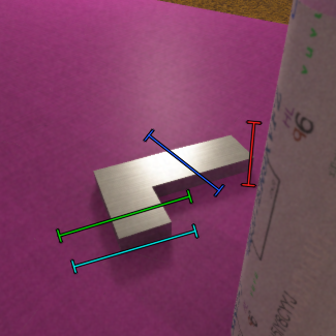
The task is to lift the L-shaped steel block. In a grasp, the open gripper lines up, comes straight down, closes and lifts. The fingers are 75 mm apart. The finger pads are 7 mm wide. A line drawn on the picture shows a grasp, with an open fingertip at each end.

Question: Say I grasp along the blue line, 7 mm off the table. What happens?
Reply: It's held firmly, and lifts cleanly.
